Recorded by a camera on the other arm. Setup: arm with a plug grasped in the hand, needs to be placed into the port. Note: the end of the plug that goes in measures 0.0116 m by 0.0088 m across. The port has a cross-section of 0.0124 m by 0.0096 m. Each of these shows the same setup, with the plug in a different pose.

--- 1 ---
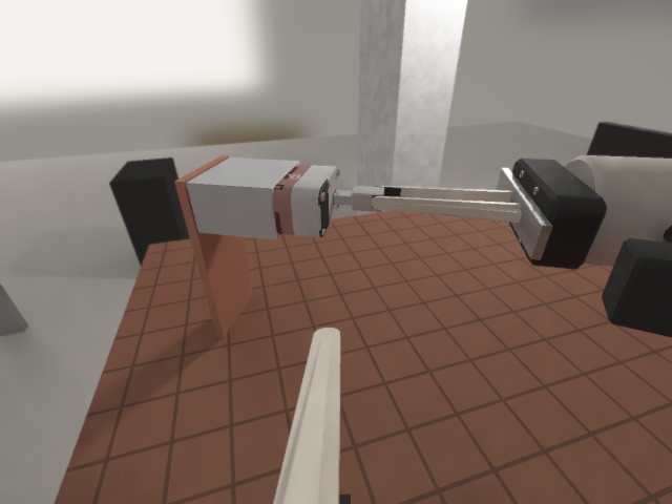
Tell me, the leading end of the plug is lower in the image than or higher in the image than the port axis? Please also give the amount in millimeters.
0.0 mm
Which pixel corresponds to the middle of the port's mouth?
(334, 196)
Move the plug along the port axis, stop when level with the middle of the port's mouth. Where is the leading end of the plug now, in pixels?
(334, 196)
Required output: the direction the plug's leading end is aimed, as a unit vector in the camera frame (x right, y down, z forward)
[-0.98, -0.10, 0.18]
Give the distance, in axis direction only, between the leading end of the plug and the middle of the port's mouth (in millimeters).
0.1 mm

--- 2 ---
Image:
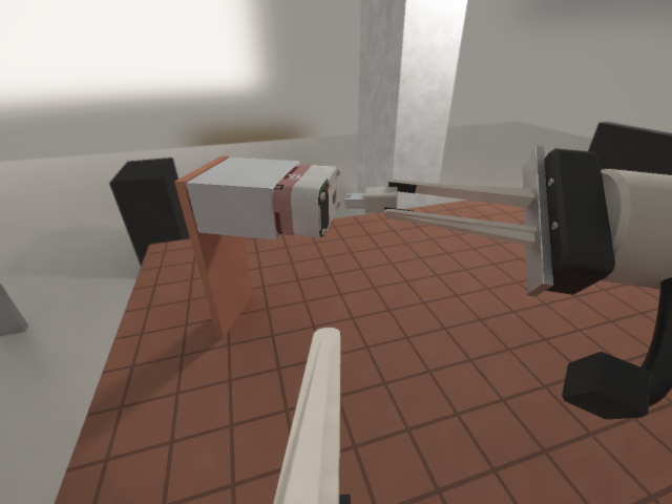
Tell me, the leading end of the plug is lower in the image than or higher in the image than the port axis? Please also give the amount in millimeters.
lower, 2.4 mm
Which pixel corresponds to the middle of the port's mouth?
(334, 196)
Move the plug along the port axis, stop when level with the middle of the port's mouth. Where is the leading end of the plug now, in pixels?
(332, 199)
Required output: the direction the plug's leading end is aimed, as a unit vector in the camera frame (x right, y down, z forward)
[-0.98, -0.03, 0.22]
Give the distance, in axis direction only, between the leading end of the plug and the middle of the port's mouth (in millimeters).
10.8 mm
